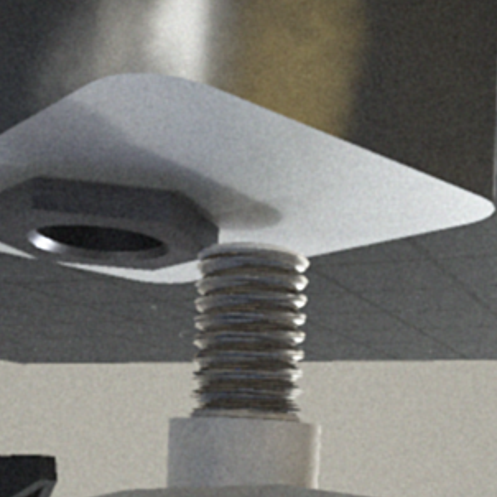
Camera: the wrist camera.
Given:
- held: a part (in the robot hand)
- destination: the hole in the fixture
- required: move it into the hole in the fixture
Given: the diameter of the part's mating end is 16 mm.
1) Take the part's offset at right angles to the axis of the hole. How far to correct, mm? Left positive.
21.4 mm
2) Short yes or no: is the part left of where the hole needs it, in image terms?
No
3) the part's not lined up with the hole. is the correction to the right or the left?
to the left
